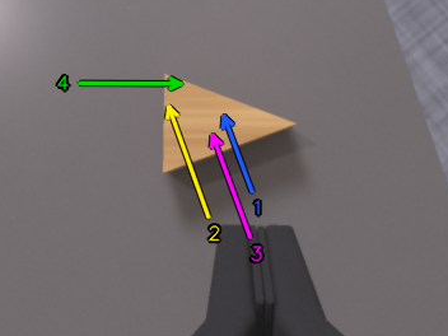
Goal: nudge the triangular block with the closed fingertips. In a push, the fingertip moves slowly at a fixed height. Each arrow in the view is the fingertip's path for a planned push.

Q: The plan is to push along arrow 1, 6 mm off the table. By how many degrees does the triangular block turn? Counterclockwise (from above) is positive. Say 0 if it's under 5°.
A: 34
